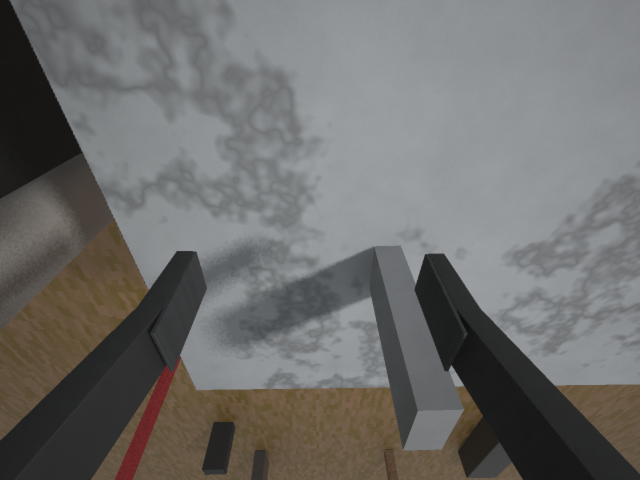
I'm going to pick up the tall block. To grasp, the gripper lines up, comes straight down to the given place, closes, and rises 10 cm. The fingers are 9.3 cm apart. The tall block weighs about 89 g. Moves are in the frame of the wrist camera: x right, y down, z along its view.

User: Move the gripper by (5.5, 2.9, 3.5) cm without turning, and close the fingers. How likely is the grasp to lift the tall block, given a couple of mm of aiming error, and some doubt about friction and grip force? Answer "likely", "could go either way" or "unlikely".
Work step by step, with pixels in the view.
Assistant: Open fingertips: (328, 318) and (497, 318)
Their height above the table: 6.8 cm
Way in: clear.
The fingers overlap it by 4.7 cm from their tips.
Width at the pads: 1.9 cm
Once gripped, the pads press on it head-on.
Weight: about 89 g
Center of mass: (401, 329), 2.0 cm horizontally from the middle of where it's gripped
The pads can hold that.
Answer: likely

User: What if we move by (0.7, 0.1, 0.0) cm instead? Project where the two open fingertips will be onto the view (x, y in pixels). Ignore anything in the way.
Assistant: (218, 271) and (435, 273)

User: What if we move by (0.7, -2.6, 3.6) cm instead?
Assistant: (241, 215) and (410, 218)
